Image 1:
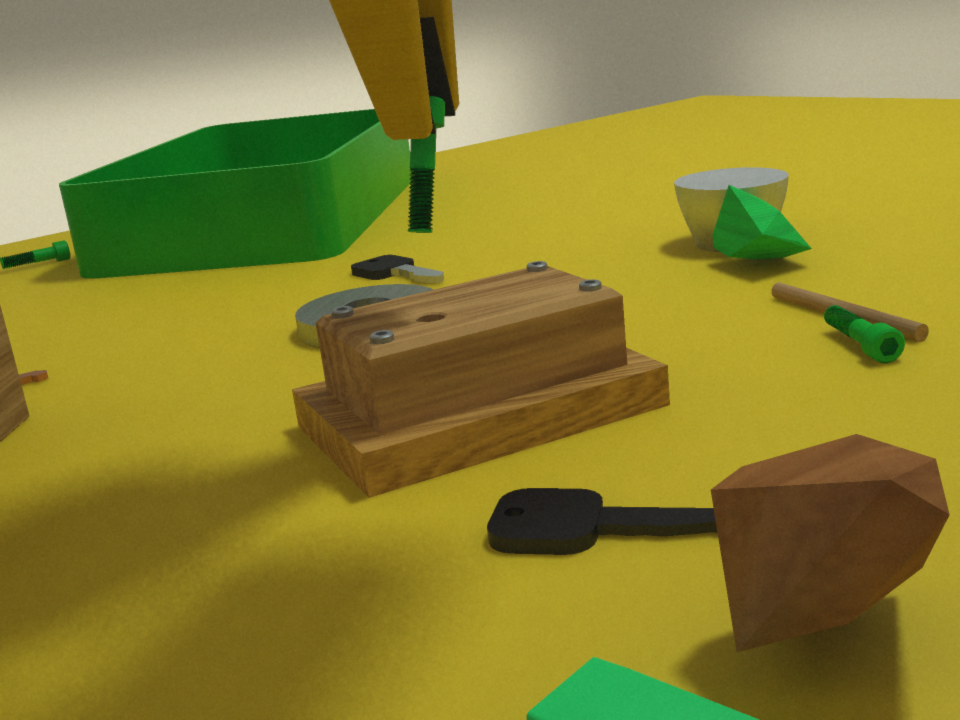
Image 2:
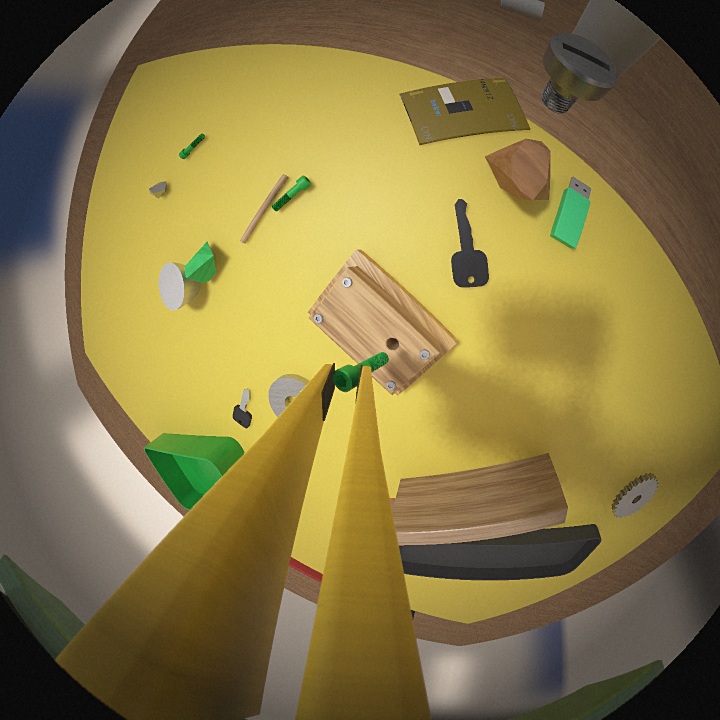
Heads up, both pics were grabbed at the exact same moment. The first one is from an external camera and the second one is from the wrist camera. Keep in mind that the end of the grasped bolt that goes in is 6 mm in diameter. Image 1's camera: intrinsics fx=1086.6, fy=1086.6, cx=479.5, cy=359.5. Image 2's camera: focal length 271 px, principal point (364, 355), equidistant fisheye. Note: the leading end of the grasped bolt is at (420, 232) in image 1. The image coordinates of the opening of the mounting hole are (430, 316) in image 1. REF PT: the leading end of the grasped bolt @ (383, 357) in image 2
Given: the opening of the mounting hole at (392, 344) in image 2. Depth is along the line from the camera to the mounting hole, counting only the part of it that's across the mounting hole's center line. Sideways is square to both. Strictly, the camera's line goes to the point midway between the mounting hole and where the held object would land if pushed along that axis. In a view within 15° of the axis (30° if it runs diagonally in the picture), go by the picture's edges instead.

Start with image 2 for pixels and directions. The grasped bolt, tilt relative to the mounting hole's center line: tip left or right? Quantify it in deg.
17 degrees right
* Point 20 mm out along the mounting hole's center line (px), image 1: (419, 233)
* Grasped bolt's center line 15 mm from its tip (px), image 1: (422, 166)
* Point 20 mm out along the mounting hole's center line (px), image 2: (384, 357)
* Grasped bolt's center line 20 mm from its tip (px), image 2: (357, 372)
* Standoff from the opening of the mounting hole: 20.2 mm
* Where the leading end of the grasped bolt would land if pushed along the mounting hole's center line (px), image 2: (391, 344)
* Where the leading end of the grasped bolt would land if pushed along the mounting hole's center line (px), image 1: (431, 316)
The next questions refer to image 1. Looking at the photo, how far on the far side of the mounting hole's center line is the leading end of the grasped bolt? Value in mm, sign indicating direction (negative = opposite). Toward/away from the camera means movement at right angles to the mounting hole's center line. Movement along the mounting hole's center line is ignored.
0.4
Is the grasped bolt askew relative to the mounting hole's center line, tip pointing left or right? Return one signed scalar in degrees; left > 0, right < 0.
9
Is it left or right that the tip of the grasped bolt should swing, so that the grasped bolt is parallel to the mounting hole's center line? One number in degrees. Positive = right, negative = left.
9
